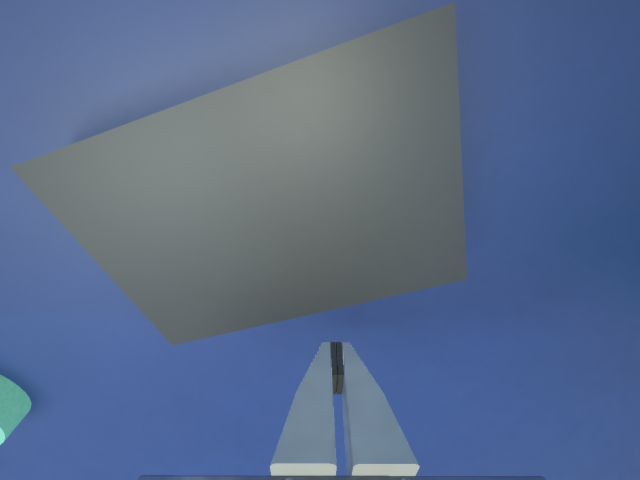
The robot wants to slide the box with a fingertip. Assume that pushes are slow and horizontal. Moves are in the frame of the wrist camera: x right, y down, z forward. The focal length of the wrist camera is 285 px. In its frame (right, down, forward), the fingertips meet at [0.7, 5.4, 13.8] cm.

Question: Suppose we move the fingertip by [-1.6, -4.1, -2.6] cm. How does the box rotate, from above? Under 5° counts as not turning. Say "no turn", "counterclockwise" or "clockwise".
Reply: no turn

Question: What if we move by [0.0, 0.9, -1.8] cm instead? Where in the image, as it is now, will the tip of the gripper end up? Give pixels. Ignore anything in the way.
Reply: [337, 390]

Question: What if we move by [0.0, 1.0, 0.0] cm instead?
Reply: [335, 370]

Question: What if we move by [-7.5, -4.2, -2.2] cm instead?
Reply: [155, 269]

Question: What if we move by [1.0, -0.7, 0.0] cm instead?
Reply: [356, 336]
